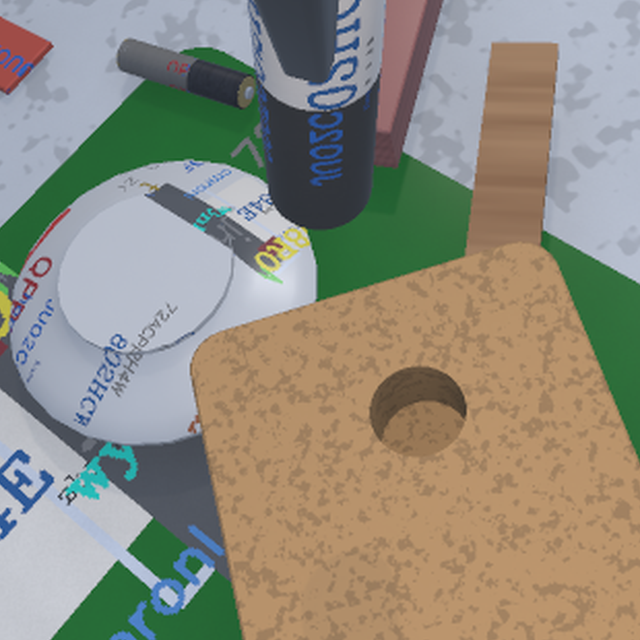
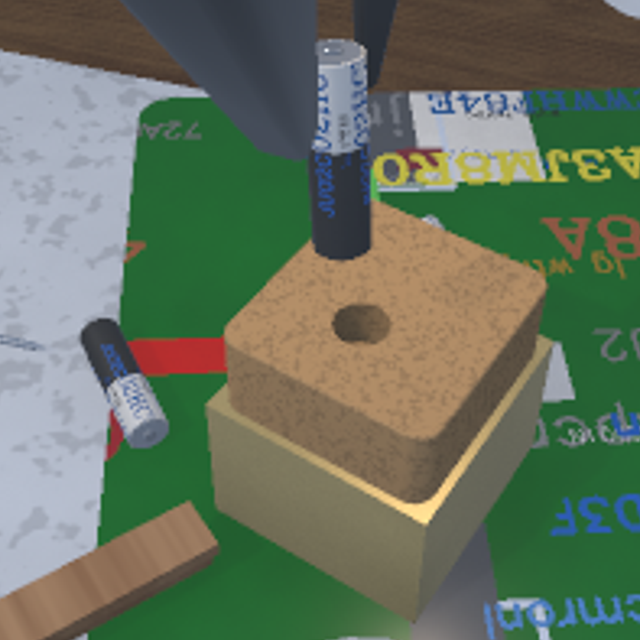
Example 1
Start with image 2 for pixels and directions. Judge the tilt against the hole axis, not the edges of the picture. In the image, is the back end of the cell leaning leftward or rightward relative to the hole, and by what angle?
Leftward, 4°
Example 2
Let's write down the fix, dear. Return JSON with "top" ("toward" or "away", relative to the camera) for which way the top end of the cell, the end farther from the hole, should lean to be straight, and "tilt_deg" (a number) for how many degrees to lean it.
{"top": "toward", "tilt_deg": 10}
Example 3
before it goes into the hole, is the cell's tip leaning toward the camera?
yes
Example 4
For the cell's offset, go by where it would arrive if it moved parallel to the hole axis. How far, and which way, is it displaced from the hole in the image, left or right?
5 mm left
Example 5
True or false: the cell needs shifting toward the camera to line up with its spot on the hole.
False
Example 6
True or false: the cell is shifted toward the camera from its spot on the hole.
True
